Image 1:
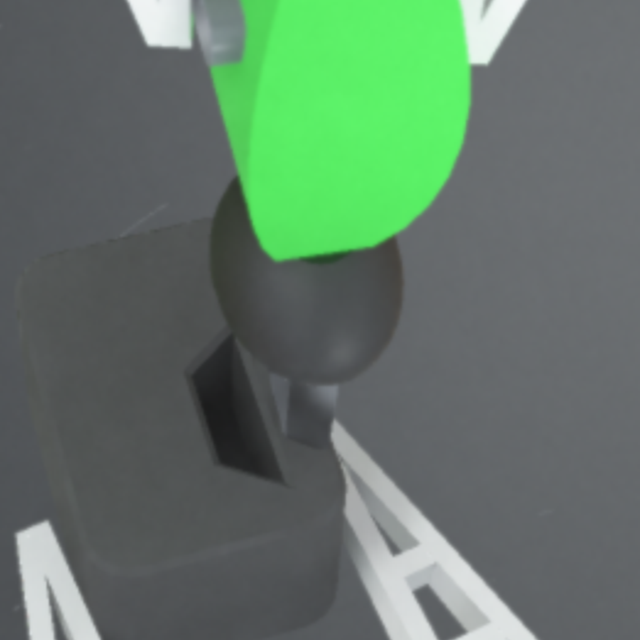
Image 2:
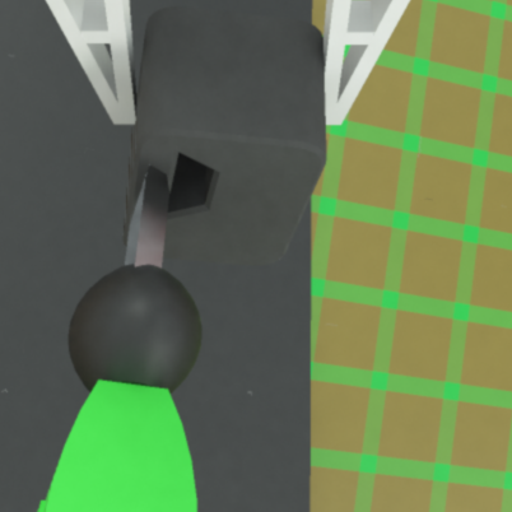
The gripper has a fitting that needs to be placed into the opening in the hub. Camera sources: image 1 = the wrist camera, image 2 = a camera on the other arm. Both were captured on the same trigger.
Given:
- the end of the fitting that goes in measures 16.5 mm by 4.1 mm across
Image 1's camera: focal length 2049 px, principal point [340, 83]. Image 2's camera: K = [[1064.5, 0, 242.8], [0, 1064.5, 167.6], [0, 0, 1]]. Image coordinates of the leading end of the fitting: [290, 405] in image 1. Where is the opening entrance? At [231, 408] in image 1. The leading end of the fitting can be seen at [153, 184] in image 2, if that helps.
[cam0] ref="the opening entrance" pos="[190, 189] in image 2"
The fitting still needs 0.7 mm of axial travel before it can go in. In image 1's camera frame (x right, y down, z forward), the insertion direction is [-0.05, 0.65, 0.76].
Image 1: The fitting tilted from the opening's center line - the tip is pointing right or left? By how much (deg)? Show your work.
Tip at [290, 405]
50 mm back along its center line: [324, 99]
If it were straight, that would be at [305, 111]
The difference has a component of 18.2 px right
At about 11.07 px/mm, that's 18.2 / 11.07 = 1.6 mm
Its back end leans asin(1.6 / 50) = 2° that way, so its tip points left
Final answer: 2° left
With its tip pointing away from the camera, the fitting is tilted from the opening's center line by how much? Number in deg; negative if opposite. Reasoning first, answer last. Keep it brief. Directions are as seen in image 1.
Tip at [290, 405]
50 mm back along its center line: [324, 99]
If it were straight, that would be at [305, 111]
The difference has a component of 13.5 px away from the camera
At about 8.44 px/mm, that's 13.5 / 8.44 = 1.6 mm
Its back end leans asin(1.6 / 50) = 2° that way, so its tip points toward the camera
Final answer: -2
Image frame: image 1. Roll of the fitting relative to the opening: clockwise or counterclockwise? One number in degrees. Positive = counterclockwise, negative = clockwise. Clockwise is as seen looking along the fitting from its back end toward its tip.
-4
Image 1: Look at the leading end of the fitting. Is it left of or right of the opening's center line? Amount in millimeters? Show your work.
Tip at [290, 405], opening at [231, 408]
Gap along the axis ≈ 0.7 mm
Pushed straight in, it lands at [290, 409]
Its miss has a component of 58.6 px right
Scale that way ≈ 9.2 px/mm
Offset = 58.6 / 9.2 = 6.4 mm
Final answer: 6.4 mm right
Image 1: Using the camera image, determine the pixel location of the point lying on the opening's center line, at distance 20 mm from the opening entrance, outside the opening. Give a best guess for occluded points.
[232, 303]
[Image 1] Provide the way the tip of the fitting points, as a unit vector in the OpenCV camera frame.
[-0.08, 0.67, 0.73]
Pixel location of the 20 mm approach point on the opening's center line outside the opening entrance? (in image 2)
[184, 307]
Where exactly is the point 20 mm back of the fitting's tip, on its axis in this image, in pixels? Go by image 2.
[138, 304]
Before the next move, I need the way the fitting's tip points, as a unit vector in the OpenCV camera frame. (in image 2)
[0.06, -0.87, 0.50]
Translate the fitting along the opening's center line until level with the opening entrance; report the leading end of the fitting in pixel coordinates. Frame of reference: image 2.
[153, 180]
